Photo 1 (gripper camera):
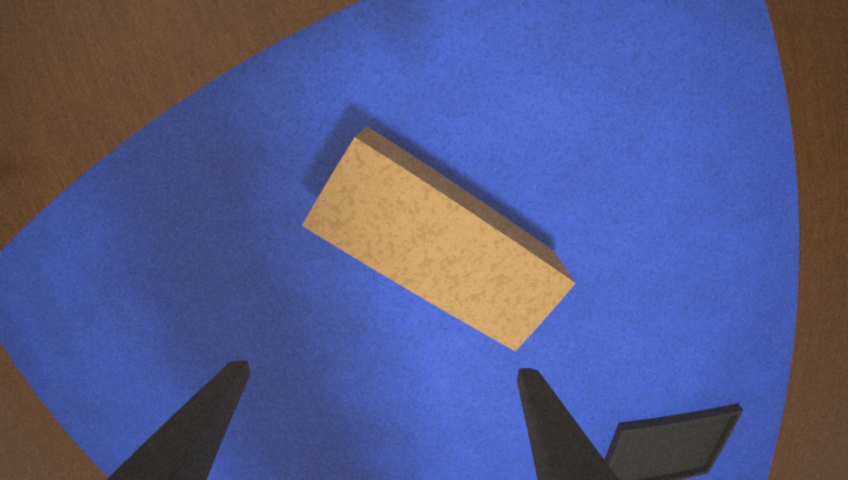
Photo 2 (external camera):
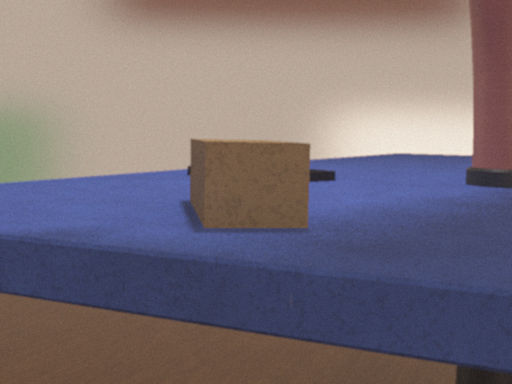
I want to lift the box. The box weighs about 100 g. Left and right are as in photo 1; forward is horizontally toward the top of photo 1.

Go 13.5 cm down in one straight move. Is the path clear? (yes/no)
yes
